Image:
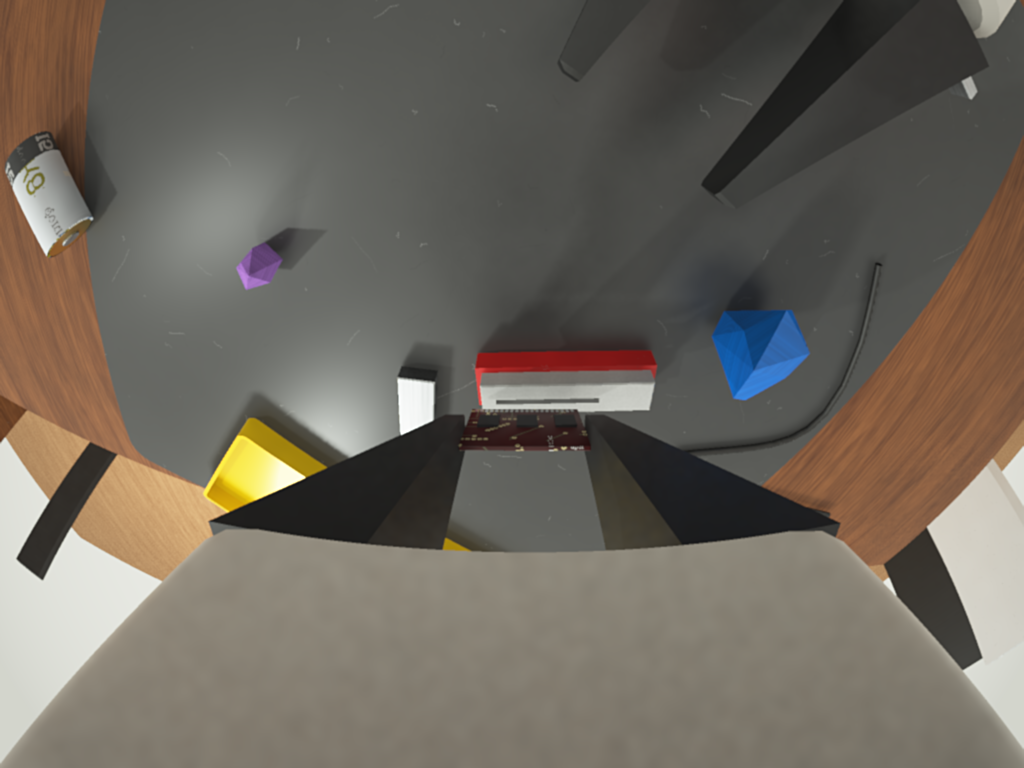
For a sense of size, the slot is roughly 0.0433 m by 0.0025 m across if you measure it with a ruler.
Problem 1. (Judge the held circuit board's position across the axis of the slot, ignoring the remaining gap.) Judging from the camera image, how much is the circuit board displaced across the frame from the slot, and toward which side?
10 mm toward the left
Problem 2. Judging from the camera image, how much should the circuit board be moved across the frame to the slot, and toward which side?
10 mm toward the right
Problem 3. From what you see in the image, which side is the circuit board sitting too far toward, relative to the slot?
The left
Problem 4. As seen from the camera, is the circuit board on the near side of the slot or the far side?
near
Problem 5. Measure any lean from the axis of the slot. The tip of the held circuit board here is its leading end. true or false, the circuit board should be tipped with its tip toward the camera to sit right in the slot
true
